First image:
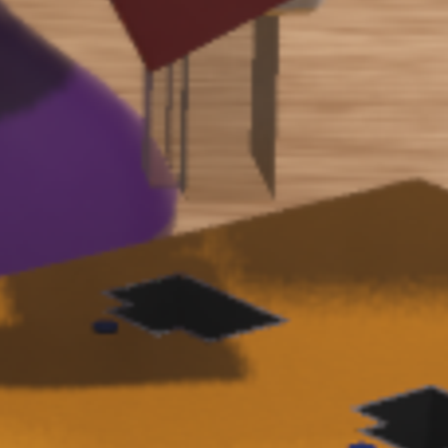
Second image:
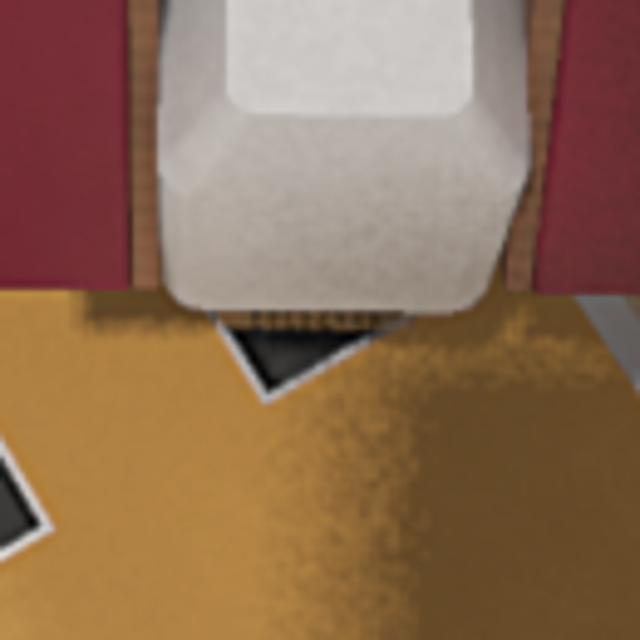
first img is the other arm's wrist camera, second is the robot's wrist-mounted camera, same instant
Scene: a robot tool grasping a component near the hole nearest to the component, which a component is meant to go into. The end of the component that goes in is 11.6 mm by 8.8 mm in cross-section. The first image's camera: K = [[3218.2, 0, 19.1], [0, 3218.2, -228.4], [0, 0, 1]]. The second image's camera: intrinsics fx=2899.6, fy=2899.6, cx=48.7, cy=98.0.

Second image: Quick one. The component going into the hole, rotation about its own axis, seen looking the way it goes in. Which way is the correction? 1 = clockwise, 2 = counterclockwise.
2
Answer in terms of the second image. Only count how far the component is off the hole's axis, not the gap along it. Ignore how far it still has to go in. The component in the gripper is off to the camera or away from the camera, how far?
To the camera, 2 mm.
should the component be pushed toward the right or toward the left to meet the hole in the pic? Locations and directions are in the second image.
toward the right
